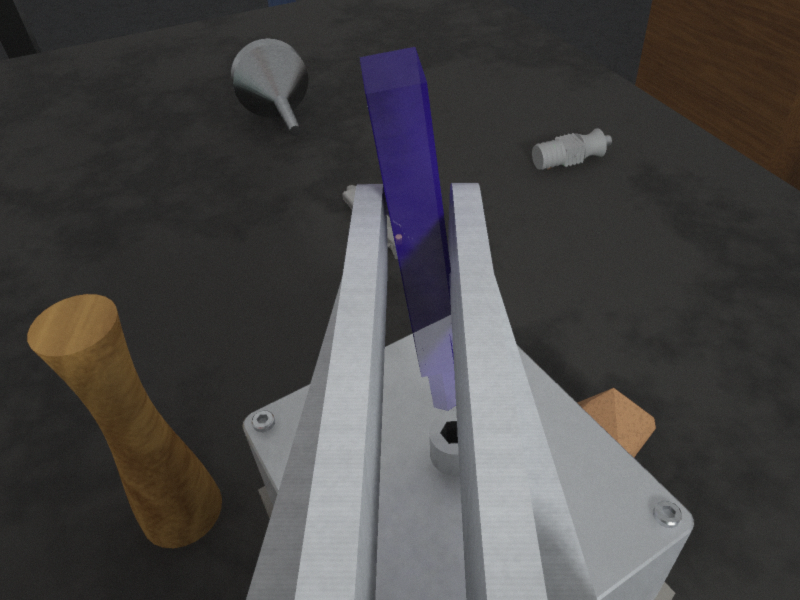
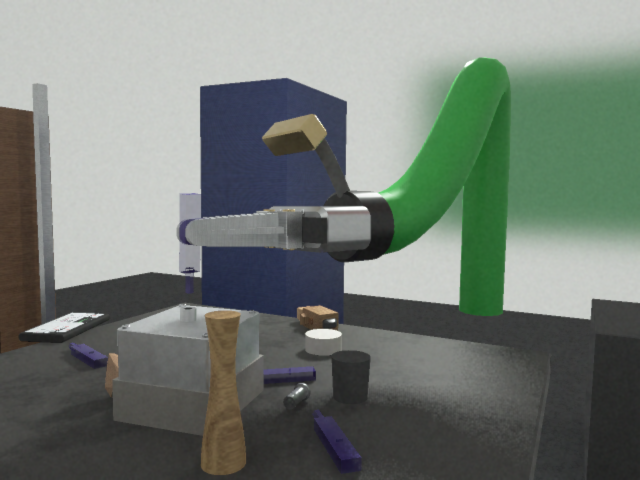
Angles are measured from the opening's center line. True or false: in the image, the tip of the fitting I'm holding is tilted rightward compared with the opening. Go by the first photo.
True
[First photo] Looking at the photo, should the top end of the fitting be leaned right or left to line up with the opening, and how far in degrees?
Right, 5°
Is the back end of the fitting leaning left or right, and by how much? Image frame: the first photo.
Left, 5°
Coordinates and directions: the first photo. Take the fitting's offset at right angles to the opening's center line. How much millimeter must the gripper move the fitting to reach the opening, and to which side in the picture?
2 mm to the right
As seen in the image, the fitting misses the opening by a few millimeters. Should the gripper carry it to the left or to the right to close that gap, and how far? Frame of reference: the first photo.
To the right, 2 mm
